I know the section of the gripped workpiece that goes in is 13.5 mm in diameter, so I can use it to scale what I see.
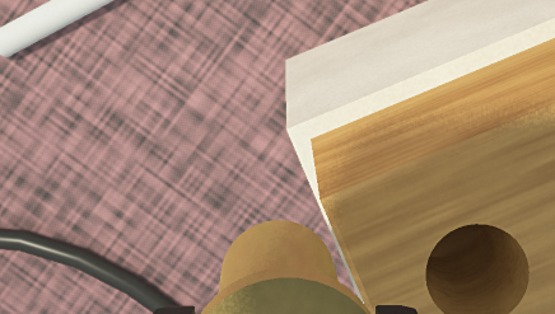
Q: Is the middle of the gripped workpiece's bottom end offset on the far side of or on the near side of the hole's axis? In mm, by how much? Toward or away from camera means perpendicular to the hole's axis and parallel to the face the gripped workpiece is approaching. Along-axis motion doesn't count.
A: near side, 13 mm
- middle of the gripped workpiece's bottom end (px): (278, 276)
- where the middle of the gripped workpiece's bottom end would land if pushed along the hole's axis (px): (278, 240)
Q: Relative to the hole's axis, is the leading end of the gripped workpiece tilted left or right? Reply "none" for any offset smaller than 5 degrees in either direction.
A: none
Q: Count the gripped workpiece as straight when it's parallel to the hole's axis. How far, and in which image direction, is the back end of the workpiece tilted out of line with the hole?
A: 3° to the right
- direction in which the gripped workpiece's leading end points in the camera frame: [-0.04, -0.04, 1.00]
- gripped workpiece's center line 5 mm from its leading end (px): (279, 296)
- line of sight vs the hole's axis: 30 degrees
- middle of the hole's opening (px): (477, 274)
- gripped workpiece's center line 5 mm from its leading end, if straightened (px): (277, 298)
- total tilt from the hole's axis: 3 degrees
